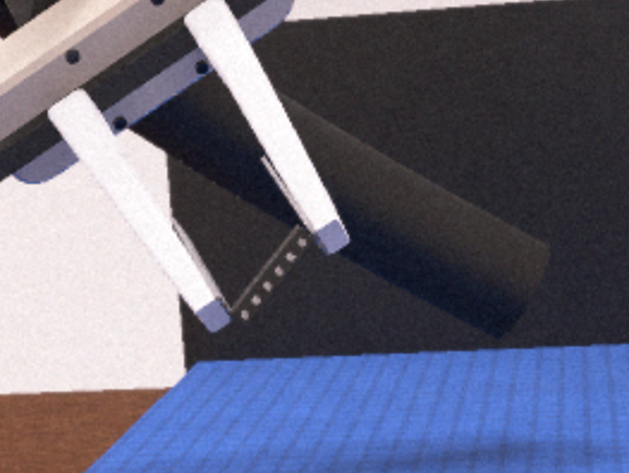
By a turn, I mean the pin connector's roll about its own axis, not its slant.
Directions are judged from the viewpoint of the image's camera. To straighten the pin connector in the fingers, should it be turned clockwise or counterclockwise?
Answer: clockwise
